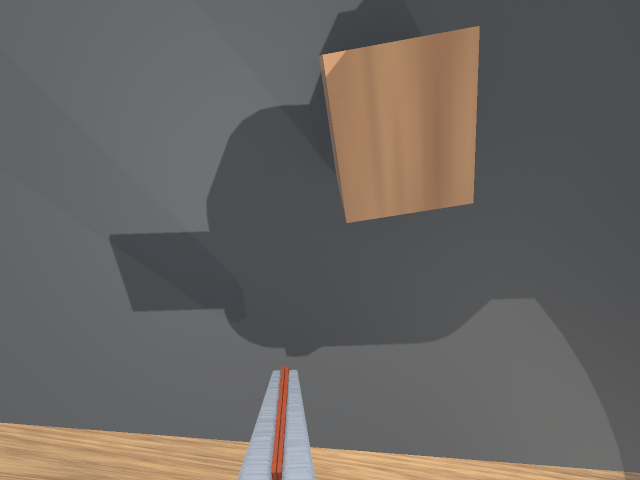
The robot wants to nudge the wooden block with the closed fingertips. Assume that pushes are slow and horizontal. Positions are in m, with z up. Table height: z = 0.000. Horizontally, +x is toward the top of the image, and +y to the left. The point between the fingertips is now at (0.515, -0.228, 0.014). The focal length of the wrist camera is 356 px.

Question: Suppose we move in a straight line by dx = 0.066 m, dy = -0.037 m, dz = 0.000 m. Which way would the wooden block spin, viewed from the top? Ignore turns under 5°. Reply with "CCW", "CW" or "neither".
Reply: CCW

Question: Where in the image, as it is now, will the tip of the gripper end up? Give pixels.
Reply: (454, 148)

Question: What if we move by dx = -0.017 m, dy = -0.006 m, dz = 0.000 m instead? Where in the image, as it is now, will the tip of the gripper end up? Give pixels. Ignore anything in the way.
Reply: (309, 421)

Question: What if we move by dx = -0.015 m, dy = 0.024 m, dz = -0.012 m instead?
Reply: (220, 386)
